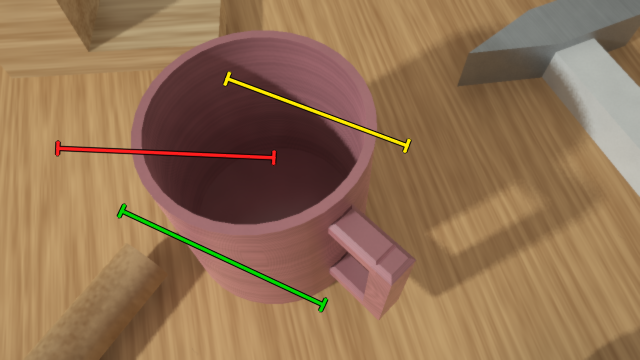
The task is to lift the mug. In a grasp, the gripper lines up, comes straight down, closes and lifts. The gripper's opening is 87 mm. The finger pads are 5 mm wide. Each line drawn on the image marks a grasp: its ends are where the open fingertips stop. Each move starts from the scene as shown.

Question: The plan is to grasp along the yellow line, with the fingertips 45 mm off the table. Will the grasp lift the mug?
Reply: No

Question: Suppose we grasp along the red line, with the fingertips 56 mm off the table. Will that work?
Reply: Yes
